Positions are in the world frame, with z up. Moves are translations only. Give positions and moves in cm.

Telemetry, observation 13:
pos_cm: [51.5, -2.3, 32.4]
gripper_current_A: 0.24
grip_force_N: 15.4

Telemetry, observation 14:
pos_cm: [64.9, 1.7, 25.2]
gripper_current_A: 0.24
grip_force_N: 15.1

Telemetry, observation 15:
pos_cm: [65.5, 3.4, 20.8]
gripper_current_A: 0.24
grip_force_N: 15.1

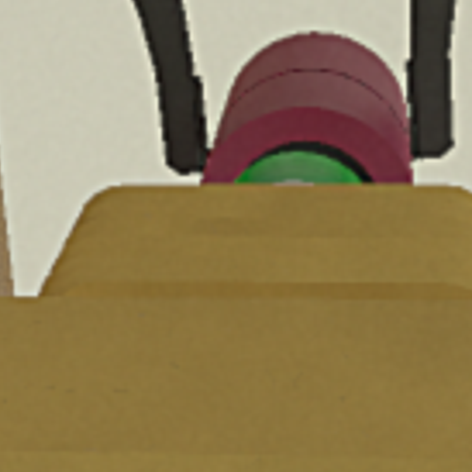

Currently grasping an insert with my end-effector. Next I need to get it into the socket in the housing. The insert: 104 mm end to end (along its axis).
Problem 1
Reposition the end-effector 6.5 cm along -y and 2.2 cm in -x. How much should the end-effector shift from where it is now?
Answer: [-2.2, -6.5, 0.0]
